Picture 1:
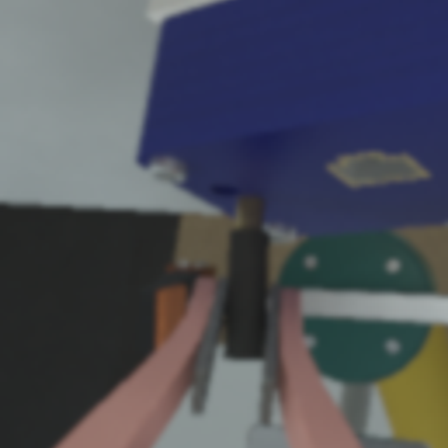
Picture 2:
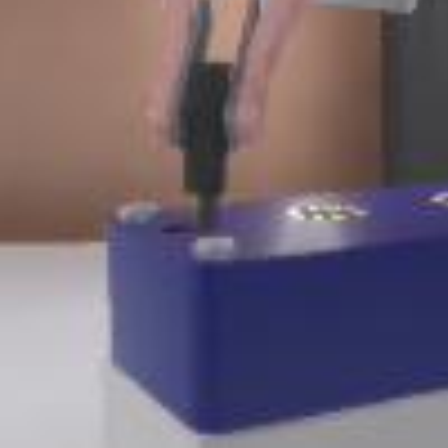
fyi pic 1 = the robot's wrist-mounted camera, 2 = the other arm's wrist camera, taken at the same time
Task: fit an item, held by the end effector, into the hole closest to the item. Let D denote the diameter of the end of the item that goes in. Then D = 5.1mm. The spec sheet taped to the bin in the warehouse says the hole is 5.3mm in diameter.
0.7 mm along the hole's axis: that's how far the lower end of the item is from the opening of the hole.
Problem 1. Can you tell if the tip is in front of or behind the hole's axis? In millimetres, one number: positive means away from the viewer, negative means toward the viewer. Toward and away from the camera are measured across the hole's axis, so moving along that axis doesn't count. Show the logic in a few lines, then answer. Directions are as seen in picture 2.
Picture 2: tip at [202, 226], hole at [176, 229]
Picture 1: tip at [251, 199], hole at [225, 191]
Let g be the gap along the axis, d the offset away from picture 2's camera, and s the offset to the right in picture 2
s ≈ 4.6 mm
In picture 2 it looks 0.4 mm out along the axis: 0.98 g + 0.2 d = 0.4
In picture 1 it looks 0.8 mm out along the axis: 0.94 g - 0.33 d - 0.09 s = 0.8
Solving: g = 0.7 mm, d = -1.6 mm
Final answer: -1.6
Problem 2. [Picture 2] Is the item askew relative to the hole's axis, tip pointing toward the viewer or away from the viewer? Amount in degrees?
4° away
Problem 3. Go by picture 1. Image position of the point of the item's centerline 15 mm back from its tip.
[247, 281]
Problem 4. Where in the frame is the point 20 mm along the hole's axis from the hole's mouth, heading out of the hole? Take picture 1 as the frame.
[210, 299]
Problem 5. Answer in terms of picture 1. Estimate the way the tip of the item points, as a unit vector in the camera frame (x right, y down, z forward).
[0.06, -0.94, 0.33]
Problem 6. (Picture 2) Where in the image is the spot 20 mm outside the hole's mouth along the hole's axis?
[173, 115]
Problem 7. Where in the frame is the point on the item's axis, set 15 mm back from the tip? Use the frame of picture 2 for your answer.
[206, 141]
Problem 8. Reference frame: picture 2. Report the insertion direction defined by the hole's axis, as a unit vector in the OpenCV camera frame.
[0.01, 0.99, 0.16]
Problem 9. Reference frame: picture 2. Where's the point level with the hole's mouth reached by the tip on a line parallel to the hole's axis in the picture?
[202, 230]
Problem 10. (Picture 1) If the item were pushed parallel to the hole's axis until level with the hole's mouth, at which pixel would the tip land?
[251, 195]
